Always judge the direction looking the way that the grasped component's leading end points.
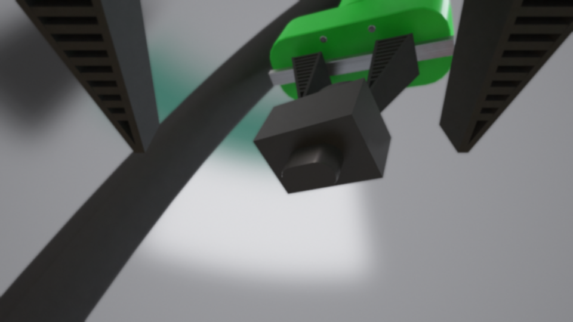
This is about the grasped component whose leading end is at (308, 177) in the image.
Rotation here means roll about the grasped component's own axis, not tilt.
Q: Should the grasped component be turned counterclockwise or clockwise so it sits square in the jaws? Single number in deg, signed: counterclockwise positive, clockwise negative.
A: +9
